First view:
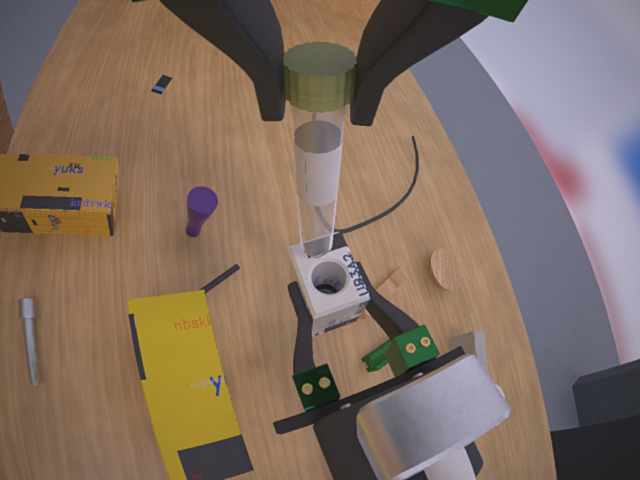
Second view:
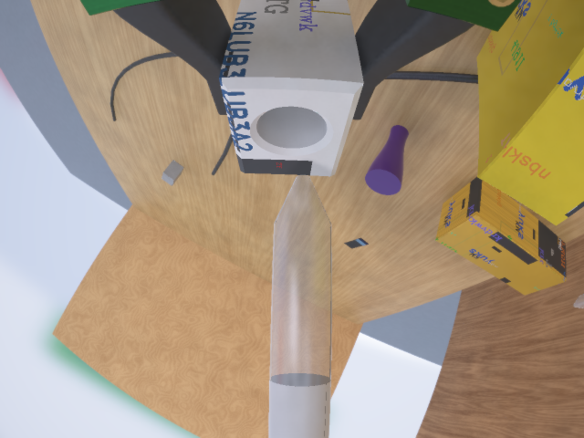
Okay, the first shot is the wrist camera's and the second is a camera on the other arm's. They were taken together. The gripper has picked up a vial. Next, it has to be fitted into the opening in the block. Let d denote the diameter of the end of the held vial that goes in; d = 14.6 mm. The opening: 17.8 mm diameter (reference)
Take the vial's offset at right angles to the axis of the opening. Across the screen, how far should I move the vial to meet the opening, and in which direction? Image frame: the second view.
3 mm to the left
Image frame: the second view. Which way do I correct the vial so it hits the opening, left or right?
left
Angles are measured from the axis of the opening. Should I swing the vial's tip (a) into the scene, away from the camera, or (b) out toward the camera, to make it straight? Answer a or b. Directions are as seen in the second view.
a
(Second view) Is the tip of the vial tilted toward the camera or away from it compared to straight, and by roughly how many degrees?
Toward the camera, 3°
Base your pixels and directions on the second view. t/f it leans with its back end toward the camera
false
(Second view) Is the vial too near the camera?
No
